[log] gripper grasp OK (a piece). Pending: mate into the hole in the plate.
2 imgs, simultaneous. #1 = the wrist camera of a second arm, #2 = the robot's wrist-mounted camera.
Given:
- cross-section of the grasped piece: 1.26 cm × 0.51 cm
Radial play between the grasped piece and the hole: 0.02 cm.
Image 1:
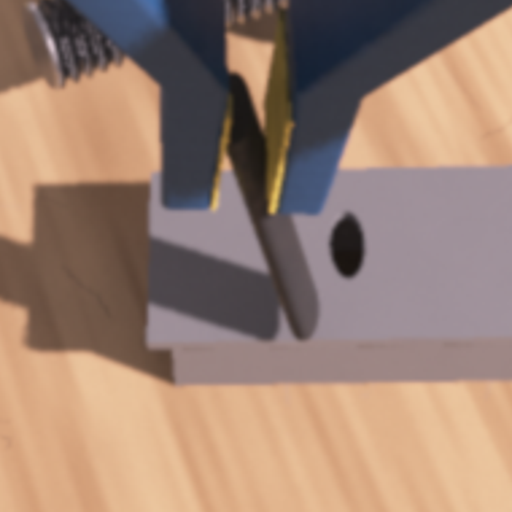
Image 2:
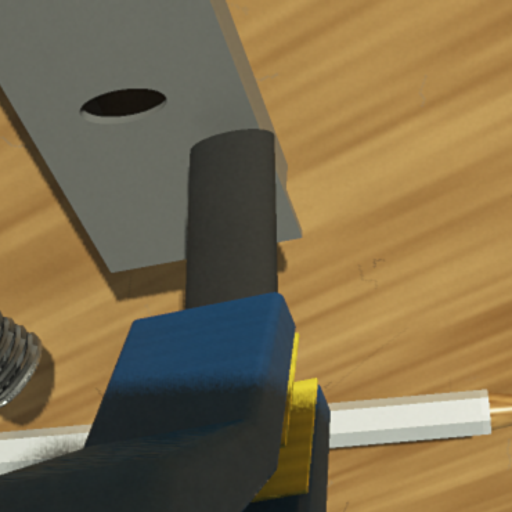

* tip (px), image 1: (301, 306)
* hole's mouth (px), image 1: (347, 244)
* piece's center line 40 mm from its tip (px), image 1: (243, 137)
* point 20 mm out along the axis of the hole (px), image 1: (349, 161)
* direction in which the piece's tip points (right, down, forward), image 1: [0.24, 0.60, 0.76]
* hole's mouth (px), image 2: (123, 106)
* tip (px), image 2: (232, 143)
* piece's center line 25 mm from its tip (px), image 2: (231, 289)
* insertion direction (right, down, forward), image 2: [-0.03, -0.74, 0.67]
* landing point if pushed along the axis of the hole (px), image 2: (234, 128)
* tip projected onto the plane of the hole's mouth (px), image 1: (301, 320)
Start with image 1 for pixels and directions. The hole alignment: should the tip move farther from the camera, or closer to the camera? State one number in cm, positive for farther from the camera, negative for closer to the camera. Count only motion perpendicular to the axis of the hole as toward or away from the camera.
+1.43
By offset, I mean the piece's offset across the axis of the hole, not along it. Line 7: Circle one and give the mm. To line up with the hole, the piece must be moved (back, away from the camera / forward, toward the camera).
Back, away from the camera, 14.3 mm
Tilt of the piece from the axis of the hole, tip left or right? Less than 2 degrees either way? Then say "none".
right
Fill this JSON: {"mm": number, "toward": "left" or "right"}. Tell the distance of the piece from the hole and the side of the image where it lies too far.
{"mm": 6.5, "toward": "left"}
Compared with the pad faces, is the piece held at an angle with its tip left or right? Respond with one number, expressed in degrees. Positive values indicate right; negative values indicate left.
+18.9
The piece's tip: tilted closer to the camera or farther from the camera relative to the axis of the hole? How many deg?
farther, 1.1 degrees
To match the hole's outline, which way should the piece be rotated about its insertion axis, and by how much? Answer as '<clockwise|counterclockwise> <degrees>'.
clockwise 1.7
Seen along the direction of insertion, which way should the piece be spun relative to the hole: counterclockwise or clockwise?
It should be spun clockwise.
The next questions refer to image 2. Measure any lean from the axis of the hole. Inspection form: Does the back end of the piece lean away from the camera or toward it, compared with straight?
The back end leans 9.8° away from the camera.
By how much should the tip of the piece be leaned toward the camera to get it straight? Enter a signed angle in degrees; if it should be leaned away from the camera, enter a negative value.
-9.8°
